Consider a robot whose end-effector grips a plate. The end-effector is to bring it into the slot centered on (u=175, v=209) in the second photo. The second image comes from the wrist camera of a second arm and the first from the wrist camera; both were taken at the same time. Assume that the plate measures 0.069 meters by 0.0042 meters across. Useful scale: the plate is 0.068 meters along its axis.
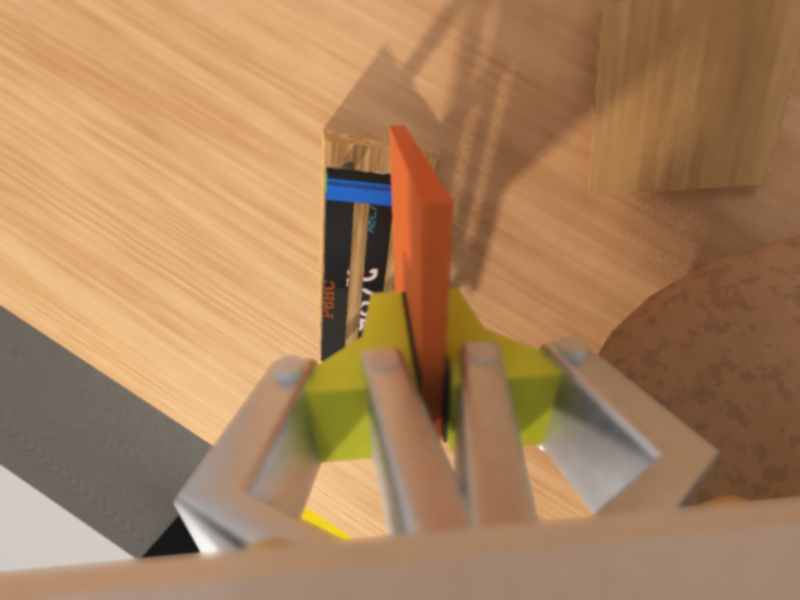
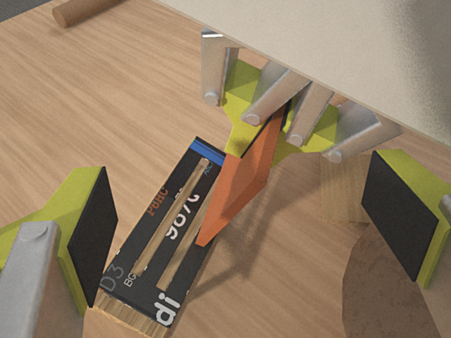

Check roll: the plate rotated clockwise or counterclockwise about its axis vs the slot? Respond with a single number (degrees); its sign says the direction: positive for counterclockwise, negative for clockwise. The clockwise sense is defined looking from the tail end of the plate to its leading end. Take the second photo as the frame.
9
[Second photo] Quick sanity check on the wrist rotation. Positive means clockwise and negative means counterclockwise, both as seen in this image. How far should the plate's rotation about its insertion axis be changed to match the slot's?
9°
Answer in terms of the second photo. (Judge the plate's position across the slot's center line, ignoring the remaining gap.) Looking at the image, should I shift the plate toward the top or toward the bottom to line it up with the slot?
Shift it toward the bottom of the image.
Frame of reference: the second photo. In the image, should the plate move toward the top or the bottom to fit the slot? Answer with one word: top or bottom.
bottom
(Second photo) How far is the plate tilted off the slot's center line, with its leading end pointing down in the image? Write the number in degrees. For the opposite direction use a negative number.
0
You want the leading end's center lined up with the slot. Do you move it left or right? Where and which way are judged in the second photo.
Left
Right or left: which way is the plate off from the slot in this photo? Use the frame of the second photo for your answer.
It's off to the right.
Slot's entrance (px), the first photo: x=354, y=299
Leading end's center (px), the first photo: x=399, y=240
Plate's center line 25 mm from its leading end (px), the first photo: x=407, y=277
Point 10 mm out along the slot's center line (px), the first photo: x=353, y=314
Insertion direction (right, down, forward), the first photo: [-0.08, -0.52, 0.85]
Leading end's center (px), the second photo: x=220, y=184
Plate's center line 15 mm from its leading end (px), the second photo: x=230, y=171
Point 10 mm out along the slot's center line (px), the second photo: x=179, y=200
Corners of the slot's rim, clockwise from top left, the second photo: x=203, y=155, x=210, y=160, x=139, y=277, x=130, y=271
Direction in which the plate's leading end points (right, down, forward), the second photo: [-0.33, 0.46, 0.82]
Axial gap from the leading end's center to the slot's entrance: 0.14 cm
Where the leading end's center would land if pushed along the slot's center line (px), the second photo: x=219, y=185
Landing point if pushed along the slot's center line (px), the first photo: x=399, y=239
